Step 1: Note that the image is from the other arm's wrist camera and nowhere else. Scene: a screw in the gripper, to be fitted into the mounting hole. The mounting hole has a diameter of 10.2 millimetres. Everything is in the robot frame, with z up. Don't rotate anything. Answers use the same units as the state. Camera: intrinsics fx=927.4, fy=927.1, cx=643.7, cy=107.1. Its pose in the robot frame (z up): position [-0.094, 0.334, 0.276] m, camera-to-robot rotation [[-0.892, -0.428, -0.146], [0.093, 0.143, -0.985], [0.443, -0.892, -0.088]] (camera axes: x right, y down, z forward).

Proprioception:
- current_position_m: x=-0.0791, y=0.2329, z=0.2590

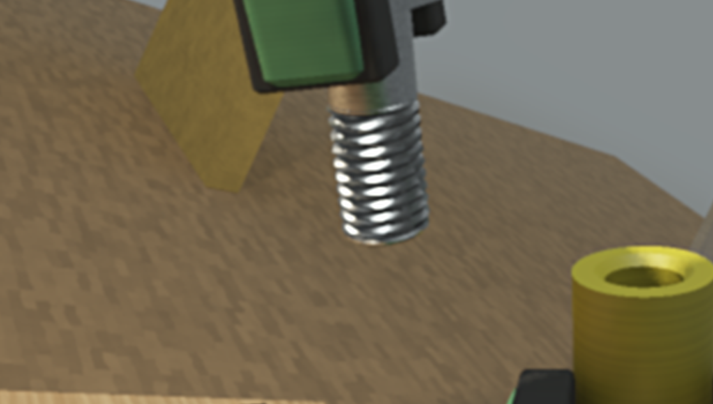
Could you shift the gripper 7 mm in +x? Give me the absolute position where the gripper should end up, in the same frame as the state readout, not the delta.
x=-0.0721, y=0.2329, z=0.2590
